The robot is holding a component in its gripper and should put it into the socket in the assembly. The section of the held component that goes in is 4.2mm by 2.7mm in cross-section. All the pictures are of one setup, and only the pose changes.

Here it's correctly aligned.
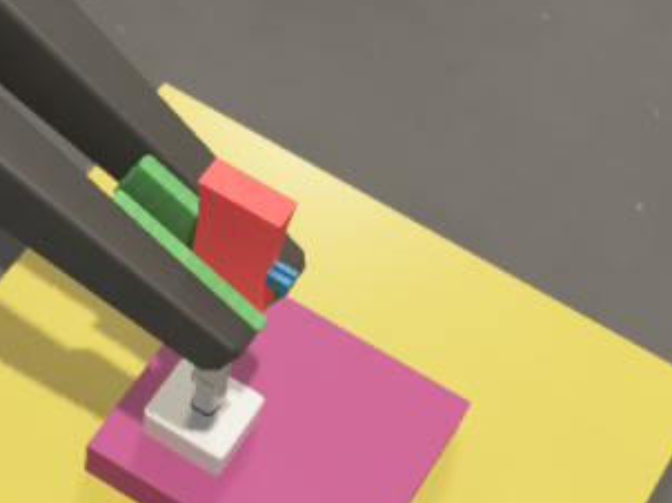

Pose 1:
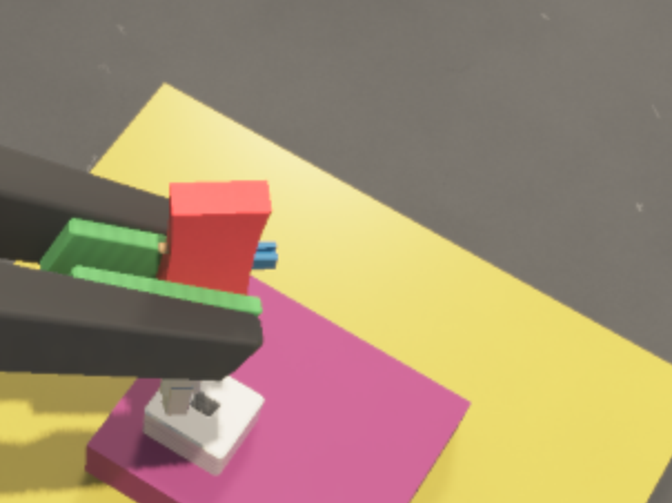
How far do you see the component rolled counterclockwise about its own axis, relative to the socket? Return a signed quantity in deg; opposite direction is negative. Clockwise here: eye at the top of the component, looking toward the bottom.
38.1
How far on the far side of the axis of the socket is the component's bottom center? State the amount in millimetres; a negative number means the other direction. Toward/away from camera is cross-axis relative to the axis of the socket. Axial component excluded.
-5.2
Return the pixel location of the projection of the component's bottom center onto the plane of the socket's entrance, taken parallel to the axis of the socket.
(172, 428)

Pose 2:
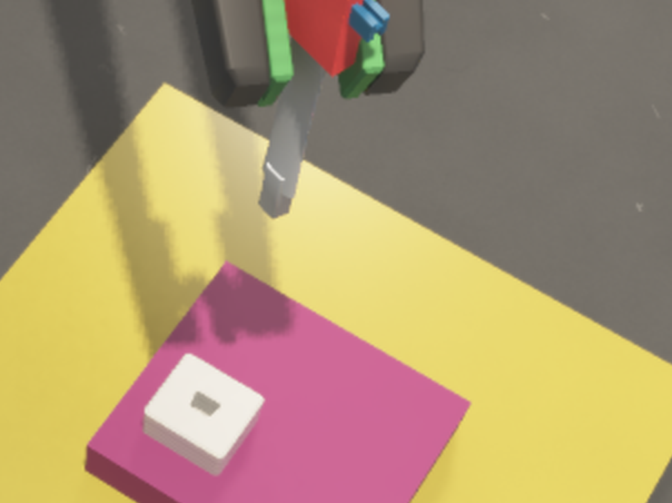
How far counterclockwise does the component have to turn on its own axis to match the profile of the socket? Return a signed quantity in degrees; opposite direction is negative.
19.1
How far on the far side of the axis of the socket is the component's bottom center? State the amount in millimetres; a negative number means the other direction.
8.3
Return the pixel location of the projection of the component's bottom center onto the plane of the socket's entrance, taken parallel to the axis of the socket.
(235, 363)

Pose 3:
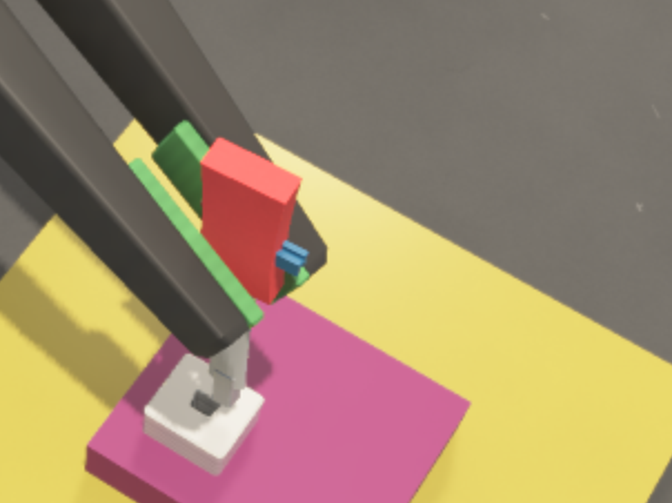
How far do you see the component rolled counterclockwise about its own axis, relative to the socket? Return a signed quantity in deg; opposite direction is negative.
1.9
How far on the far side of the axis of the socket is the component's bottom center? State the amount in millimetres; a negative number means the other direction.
-0.1
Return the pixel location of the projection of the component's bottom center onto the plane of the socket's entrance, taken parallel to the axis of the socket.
(221, 408)

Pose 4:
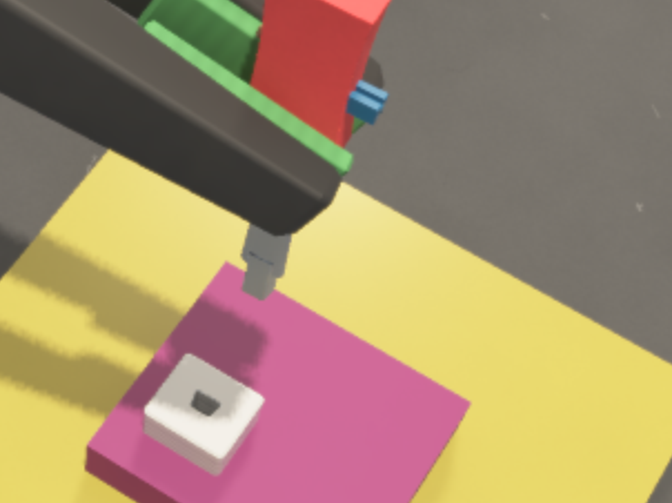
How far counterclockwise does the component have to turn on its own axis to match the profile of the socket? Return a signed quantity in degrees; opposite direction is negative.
-2.5
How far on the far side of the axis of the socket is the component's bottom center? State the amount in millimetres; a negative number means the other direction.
-4.0
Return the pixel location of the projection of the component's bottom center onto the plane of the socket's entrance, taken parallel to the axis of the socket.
(222, 431)

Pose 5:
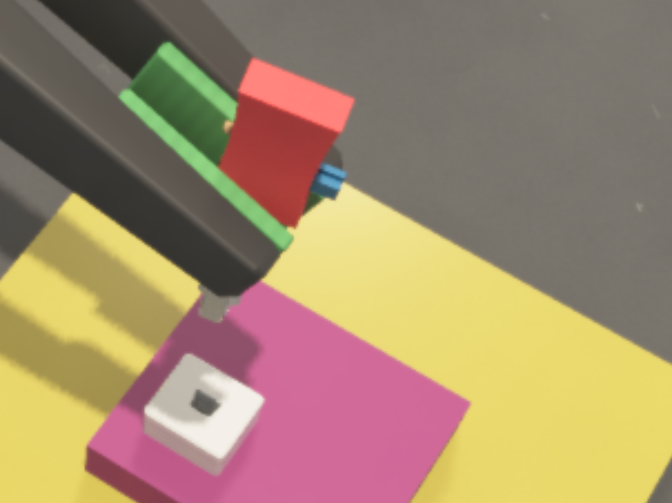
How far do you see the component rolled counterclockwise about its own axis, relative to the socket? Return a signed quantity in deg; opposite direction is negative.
12.3
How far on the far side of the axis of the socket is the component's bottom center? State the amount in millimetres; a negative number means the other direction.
1.5
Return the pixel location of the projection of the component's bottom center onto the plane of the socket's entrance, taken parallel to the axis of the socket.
(196, 393)

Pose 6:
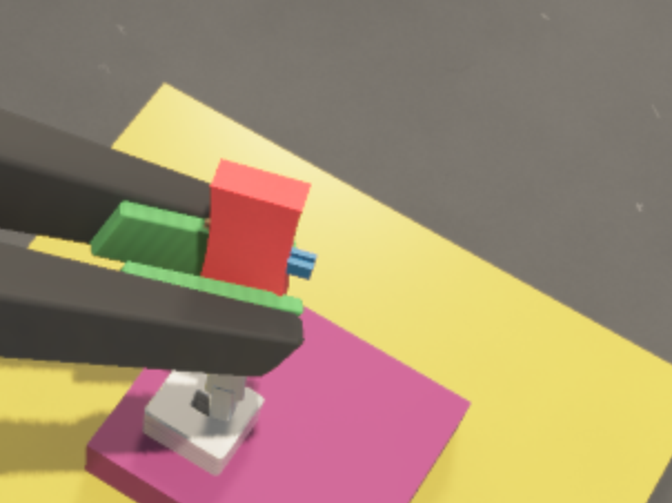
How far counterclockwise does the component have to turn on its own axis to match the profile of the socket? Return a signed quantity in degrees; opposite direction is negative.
-15.1
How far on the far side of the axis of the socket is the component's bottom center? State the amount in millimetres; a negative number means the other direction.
-1.3
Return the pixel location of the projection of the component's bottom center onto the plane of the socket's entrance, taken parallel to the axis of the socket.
(220, 414)

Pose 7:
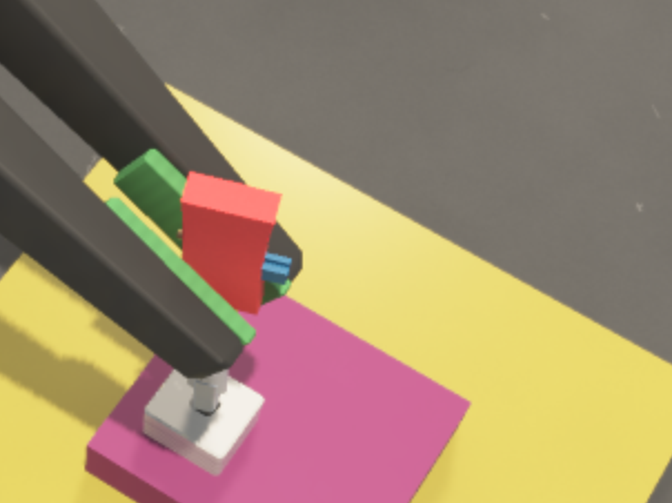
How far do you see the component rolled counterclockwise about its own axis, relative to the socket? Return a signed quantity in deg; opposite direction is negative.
18.0
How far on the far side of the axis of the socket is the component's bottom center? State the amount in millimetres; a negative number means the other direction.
0.0
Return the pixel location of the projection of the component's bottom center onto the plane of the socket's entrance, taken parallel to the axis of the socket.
(204, 403)
